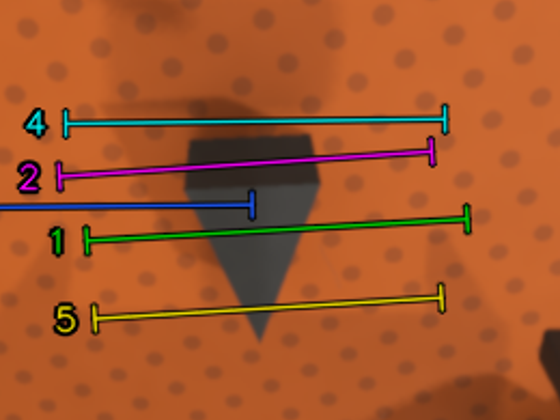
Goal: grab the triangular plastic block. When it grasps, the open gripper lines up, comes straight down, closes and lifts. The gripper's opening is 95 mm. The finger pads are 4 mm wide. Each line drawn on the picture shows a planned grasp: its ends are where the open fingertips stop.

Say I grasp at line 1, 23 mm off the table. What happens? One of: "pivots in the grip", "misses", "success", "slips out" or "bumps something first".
success
